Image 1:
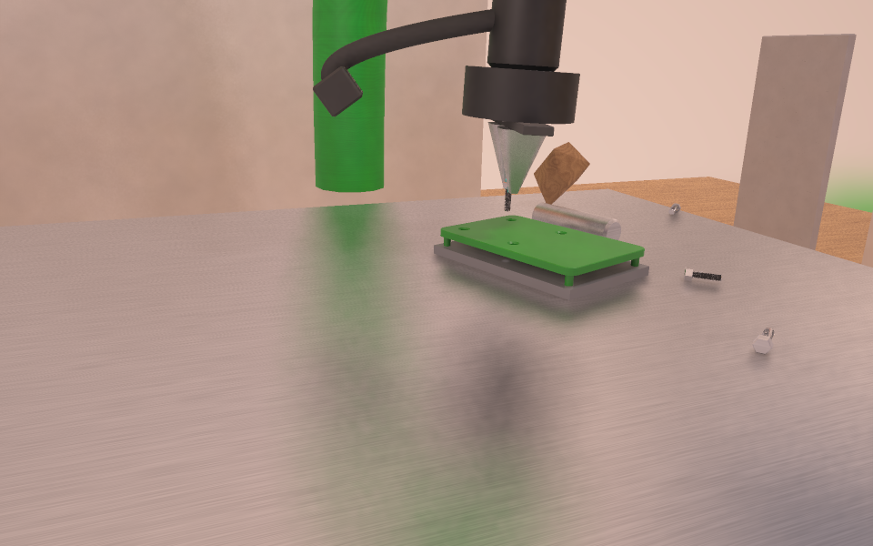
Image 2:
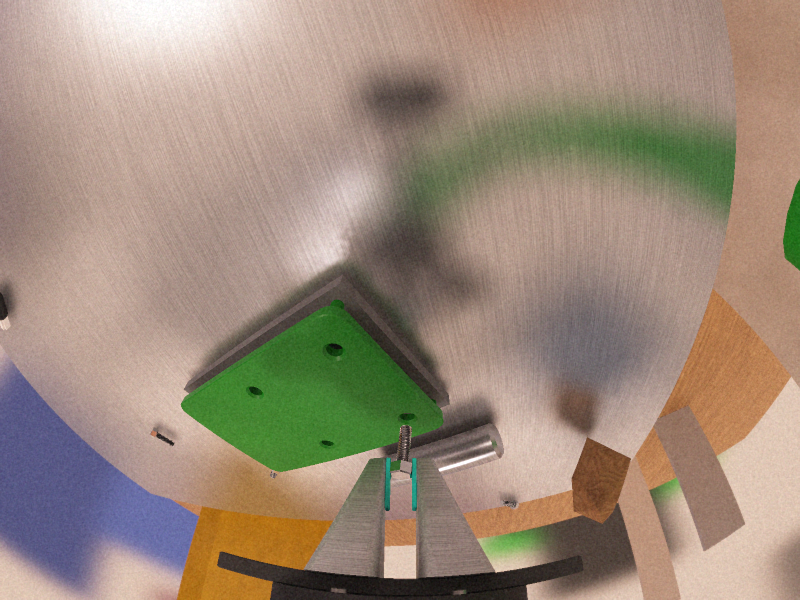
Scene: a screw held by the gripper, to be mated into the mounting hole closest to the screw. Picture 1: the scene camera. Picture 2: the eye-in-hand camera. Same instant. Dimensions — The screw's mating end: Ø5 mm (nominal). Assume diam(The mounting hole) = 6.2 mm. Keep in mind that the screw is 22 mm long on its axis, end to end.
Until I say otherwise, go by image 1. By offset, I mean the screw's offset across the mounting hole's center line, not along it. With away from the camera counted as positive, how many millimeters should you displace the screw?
1.4 mm
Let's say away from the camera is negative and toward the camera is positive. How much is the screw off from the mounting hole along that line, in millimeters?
+1.4 mm
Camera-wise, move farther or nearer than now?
Farther
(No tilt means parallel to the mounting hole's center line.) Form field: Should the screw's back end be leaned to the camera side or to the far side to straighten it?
The back end should be leaned 5° to the far side.
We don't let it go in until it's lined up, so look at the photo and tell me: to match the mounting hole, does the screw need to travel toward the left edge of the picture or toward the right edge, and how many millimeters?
Toward the right edge, 3.4 mm
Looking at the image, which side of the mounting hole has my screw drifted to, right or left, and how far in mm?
Left, 3.4 mm
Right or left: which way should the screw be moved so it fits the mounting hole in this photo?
right
